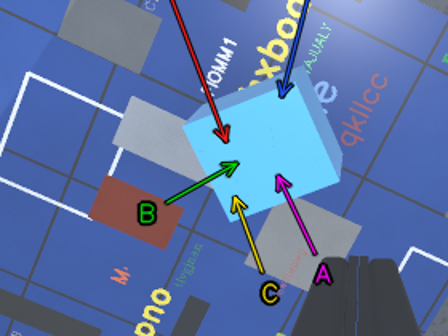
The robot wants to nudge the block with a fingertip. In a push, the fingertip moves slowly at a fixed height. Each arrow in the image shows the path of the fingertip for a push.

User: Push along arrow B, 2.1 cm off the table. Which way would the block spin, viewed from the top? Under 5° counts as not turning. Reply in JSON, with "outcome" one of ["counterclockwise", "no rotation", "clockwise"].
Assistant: {"outcome": "no rotation"}
